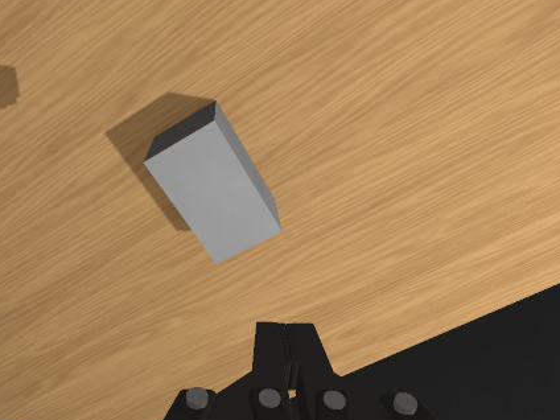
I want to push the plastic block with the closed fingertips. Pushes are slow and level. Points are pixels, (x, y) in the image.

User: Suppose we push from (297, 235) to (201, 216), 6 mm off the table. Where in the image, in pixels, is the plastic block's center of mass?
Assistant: (216, 182)

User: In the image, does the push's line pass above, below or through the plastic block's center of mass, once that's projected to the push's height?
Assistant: Below it

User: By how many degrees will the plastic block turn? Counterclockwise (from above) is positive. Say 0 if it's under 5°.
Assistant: -33
